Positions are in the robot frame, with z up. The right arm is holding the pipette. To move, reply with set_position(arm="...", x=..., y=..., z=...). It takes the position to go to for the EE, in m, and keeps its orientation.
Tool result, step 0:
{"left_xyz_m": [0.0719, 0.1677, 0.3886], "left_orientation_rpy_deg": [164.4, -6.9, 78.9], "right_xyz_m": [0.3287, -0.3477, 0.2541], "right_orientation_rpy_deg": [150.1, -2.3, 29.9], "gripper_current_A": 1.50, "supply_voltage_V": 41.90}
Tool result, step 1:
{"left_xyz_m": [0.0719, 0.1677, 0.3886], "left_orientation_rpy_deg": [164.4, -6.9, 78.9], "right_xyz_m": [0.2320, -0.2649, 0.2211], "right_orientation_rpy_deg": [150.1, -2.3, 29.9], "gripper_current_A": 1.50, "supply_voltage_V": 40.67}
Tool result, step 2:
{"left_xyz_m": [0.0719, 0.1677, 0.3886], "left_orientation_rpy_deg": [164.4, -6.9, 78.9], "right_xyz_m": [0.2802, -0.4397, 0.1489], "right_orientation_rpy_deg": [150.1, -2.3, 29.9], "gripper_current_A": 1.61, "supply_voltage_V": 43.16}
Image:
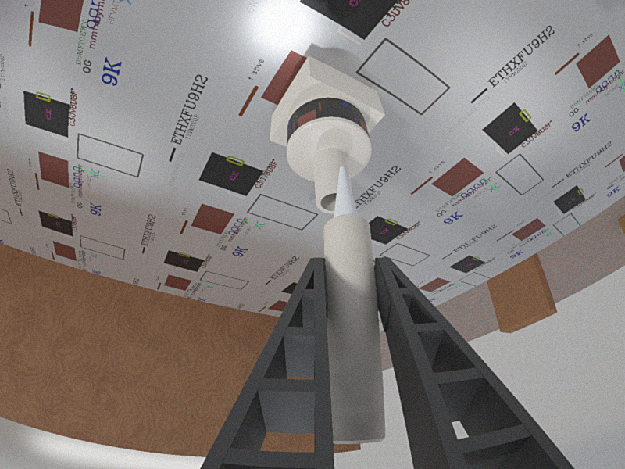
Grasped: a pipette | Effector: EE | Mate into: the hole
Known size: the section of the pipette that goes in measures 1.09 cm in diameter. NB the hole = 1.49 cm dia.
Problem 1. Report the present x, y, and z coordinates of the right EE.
[0.2802, -0.4397, 0.1489]
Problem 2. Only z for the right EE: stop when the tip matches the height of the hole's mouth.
set_position(arm="right", x=0.2802, y=-0.4397, z=0.1445)
